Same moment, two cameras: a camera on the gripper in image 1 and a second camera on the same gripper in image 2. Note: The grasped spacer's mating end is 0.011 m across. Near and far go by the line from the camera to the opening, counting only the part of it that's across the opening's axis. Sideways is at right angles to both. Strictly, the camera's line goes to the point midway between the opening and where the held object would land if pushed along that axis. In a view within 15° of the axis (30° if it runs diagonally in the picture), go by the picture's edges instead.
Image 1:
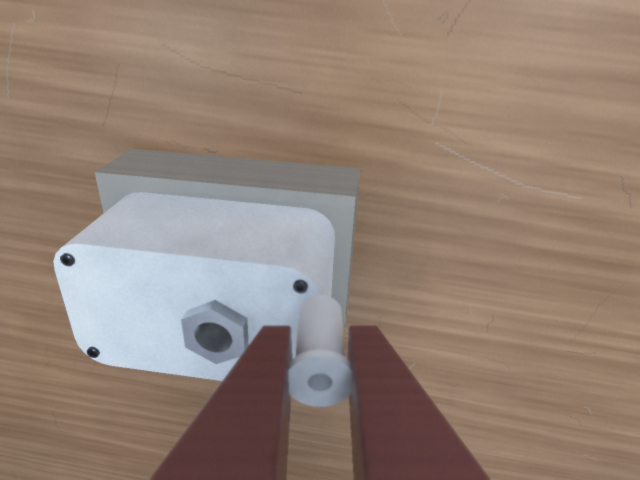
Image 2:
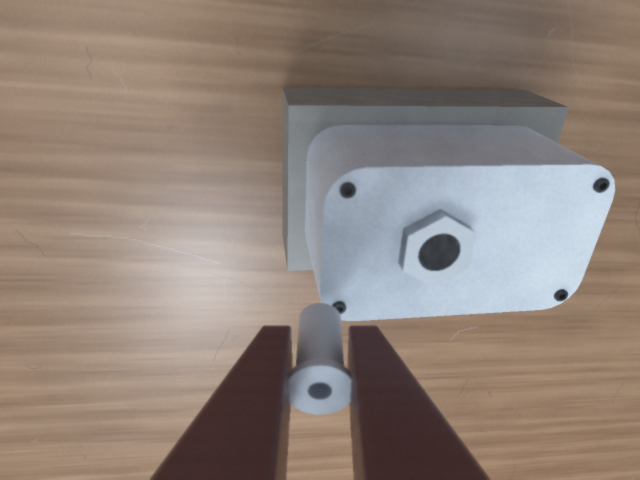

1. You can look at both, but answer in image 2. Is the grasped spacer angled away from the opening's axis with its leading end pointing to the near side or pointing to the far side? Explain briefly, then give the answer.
Leading end at [319, 319]
20 mm back along its center line: [319, 378]
If it were straight, that would be at [332, 377]
The difference has a component of 3.6 px to the near side
At about 3.29 px/mm, that's 3.6 / 3.29 = 1.1 mm
Its tail end leans asin(1.1 / 20) = 3° that way, so its leading end points to the far side
Final answer: far side

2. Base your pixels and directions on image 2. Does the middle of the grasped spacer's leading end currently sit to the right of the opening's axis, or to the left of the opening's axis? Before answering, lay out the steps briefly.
Leading end at [319, 319], opening at [439, 252]
Gap along the axis ≈ 3.5 mm
Pushed straight in, it lands at [318, 311]
Its miss has a component of 134.7 px left
Scale that way ≈ 3.84 px/mm
Offset = 134.7 / 3.84 = 35.1 mm
Final answer: left

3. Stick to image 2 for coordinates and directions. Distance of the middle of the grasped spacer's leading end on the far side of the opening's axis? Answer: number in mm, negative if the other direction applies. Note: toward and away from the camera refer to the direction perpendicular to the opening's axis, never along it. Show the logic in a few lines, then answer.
Image 2: leading end at [319, 319], opening at [439, 252]
Image 1: leading end at [320, 312], opening at [213, 337]
Let g be the gap along the axis, d the offset away from image 2's camera, and s the offset to the right in image 2
s ≈ -35.1 mm
In image 2 it looks -2.4 mm out along the axis: 0.62 g + 0.76 d + 0.18 s = -2.4
In image 1 it looks -16.8 mm out along the axis: 0.72 g - 0.45 d + 0.52 s = -16.8
Solving: g = 3.5 mm, d = 2.3 mm
Final answer: 2.3

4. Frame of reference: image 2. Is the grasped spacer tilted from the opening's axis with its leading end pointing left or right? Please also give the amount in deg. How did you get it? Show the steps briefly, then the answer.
Leading end at [319, 319]
20 mm back along its center line: [319, 378]
If it were straight, that would be at [332, 377]
The difference has a component of 11.4 px left
At about 4.47 px/mm, that's 11.4 / 4.47 = 2.6 mm
Its tail end leans asin(2.6 / 20) = 7° that way, so its leading end points right
Final answer: right, 7 degrees
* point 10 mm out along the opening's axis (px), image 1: [200, 362]
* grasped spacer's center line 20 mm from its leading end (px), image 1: [320, 369]
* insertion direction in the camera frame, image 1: [0.14, -0.49, 0.86]
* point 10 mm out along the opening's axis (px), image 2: [454, 274]
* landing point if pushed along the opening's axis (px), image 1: [321, 303]
